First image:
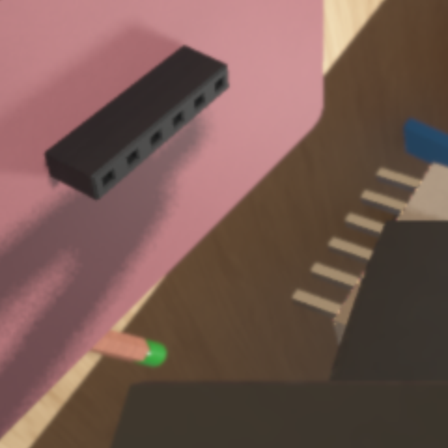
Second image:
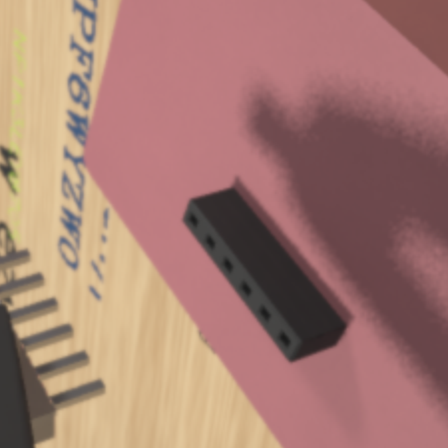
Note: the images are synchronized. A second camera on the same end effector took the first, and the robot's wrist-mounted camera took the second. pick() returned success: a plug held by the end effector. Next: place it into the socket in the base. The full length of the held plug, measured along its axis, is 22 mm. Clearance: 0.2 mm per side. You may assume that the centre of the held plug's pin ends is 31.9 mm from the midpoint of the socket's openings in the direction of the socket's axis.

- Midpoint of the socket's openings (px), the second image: (236, 277)
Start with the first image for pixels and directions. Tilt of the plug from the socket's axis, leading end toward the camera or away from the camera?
Away
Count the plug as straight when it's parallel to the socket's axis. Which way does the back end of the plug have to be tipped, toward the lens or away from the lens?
Away from the lens
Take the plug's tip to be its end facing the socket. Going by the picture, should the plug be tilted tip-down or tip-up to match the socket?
tip-up
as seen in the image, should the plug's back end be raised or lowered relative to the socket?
it should be lowered.
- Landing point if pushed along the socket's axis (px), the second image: (244, 258)
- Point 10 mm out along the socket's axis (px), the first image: (219, 154)
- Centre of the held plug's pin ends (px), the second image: (64, 316)
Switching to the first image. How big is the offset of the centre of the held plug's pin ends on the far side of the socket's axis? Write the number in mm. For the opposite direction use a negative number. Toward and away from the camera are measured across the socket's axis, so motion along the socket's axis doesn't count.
3.7
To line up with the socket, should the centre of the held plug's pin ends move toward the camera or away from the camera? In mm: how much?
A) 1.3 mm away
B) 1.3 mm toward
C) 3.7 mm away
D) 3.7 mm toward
D
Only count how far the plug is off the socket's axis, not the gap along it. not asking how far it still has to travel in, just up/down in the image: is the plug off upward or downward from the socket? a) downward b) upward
a
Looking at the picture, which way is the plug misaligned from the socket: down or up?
Down
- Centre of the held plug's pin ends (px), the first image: (339, 232)
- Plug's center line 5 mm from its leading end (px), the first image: (368, 241)
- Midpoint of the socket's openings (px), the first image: (167, 129)
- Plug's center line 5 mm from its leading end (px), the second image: (31, 327)
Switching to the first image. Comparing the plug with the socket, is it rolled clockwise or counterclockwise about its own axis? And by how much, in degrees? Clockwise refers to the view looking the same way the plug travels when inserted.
Counterclockwise, 4.4°
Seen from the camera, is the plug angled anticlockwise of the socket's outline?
Yes
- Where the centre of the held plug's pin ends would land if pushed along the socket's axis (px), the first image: (170, 149)
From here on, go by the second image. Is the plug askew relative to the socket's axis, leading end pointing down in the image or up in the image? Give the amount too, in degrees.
Up, 0.3°
